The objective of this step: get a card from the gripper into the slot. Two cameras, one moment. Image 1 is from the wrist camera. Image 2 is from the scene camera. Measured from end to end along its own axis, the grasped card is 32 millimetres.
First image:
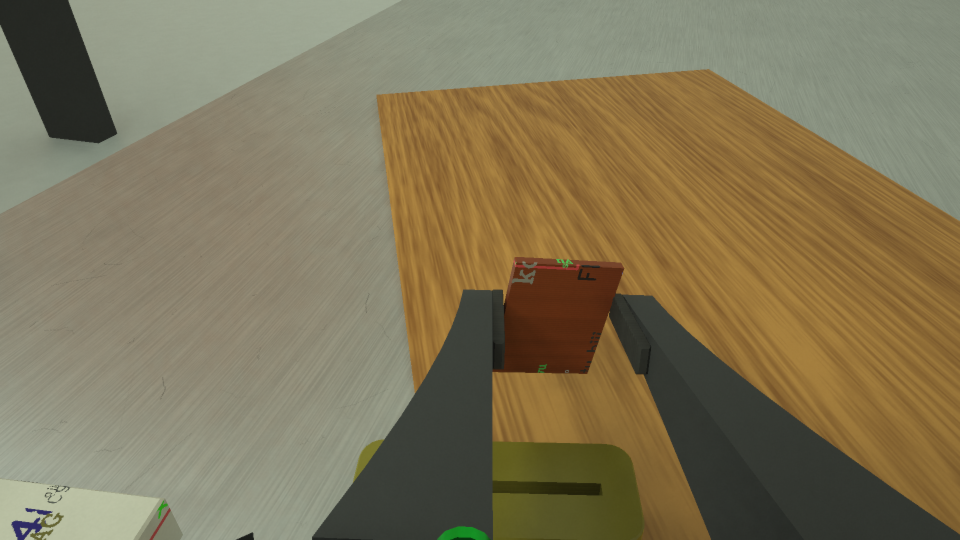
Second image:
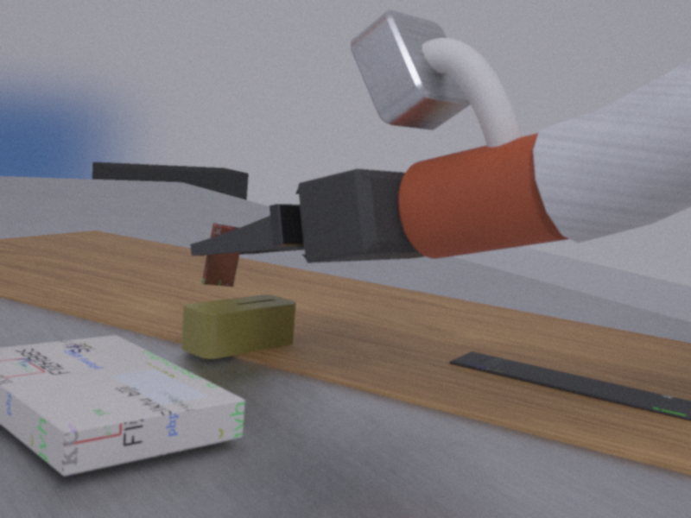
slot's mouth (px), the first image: (540,487)
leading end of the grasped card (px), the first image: (539,370)
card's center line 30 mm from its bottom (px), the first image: (568,269)
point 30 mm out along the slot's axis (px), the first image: (546,380)
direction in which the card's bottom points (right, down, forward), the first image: [-0.15, 0.81, 0.57]
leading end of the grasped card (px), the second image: (217,285)
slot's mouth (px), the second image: (256,301)
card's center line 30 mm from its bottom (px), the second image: (228,229)
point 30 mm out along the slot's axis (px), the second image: (260,242)
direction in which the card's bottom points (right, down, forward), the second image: [-0.20, 0.98, 0.03]
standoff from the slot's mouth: 2.2 mm
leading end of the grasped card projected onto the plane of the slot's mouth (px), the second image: (217,289)
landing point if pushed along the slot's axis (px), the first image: (538,376)
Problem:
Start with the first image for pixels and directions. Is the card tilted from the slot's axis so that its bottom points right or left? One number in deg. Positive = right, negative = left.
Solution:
-9.7
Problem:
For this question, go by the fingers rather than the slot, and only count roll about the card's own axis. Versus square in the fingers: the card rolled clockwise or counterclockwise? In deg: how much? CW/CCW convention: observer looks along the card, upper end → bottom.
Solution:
counterclockwise, 9.3°
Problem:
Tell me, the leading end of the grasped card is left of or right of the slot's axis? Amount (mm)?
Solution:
left, 1.7 mm
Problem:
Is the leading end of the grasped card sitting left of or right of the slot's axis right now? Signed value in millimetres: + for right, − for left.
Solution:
-1.7
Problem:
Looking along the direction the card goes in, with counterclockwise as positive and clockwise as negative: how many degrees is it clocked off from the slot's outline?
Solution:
9.9°
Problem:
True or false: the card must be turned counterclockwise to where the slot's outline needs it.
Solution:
False
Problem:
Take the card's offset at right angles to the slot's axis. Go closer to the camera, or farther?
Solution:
Closer.
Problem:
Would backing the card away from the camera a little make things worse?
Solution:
Yes
